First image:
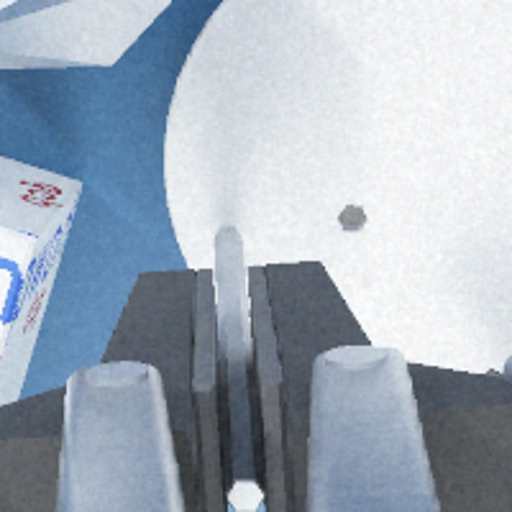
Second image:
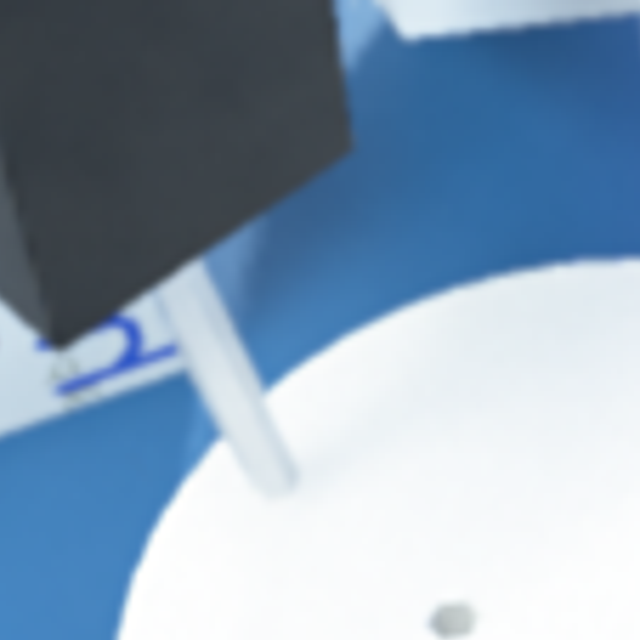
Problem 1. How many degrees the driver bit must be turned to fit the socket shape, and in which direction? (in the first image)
8° clockwise

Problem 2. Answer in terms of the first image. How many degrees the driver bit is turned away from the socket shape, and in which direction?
8° counterclockwise

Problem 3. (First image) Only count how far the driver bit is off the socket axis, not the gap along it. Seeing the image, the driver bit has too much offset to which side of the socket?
The left

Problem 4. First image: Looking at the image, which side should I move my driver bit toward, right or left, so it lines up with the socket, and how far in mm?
Right, 16.1 mm

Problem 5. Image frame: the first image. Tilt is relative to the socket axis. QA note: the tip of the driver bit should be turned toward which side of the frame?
Right

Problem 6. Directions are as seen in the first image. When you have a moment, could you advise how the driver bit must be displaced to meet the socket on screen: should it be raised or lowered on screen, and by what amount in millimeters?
Raised, 2.2 mm

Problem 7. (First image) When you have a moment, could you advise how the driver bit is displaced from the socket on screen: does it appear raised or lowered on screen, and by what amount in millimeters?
Lowered, 2.2 mm

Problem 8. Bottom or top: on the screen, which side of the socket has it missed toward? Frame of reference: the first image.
bottom

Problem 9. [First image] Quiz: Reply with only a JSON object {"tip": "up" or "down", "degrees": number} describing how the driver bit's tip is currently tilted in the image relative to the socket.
{"tip": "up", "degrees": 7}

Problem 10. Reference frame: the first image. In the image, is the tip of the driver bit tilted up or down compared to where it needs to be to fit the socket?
up

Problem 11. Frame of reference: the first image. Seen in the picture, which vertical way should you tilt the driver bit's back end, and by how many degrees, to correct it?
Up, 7°
